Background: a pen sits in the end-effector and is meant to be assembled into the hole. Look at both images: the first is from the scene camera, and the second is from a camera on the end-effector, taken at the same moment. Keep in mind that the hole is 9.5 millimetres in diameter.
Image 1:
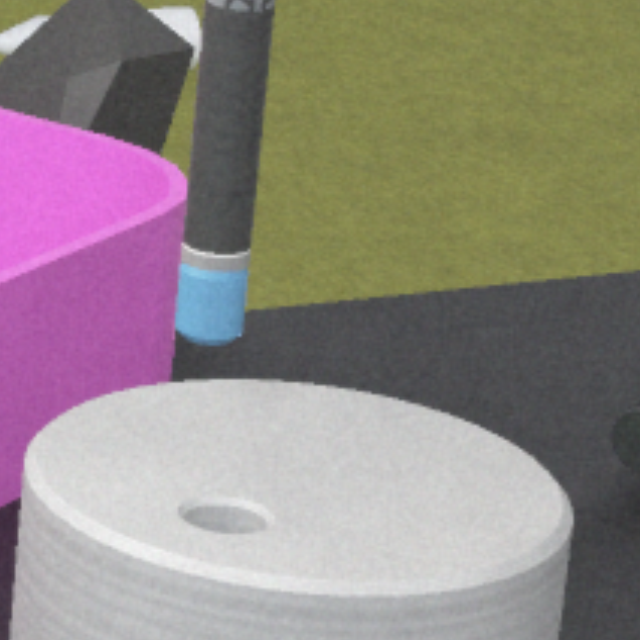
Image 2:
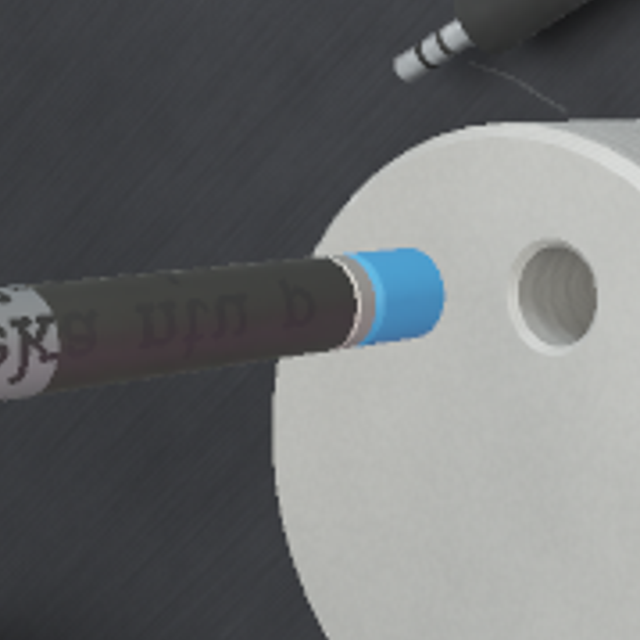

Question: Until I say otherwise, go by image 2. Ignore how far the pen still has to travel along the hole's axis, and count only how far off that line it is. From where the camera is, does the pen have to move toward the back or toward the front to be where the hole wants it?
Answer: back

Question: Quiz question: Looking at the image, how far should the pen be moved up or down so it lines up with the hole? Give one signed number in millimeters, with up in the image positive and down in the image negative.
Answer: -2.0 mm

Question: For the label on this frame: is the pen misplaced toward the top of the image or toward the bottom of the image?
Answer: Top

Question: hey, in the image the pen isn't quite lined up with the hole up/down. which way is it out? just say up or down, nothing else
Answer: up
